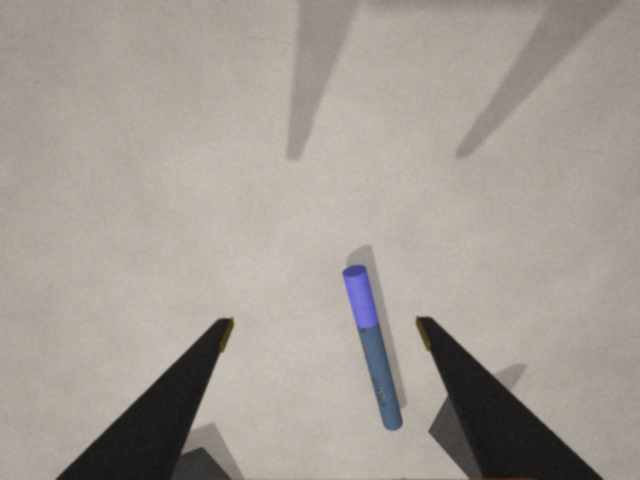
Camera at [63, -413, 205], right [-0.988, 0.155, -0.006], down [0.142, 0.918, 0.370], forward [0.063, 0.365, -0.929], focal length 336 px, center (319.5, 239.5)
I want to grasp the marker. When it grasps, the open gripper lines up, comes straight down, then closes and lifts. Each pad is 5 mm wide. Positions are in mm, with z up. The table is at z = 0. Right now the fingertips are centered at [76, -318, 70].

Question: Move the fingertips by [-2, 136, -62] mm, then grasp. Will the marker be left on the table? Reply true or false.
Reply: false

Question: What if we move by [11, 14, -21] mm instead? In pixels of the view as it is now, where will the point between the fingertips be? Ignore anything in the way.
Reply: [309, 321]

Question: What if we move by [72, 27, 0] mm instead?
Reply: [196, 380]

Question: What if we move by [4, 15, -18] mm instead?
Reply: [320, 324]

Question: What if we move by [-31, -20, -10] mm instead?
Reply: [381, 265]

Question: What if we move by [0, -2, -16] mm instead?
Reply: [323, 299]

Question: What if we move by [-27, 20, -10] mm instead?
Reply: [380, 334]

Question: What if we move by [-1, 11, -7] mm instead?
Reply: [330, 329]

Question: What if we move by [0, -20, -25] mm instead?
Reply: [318, 260]
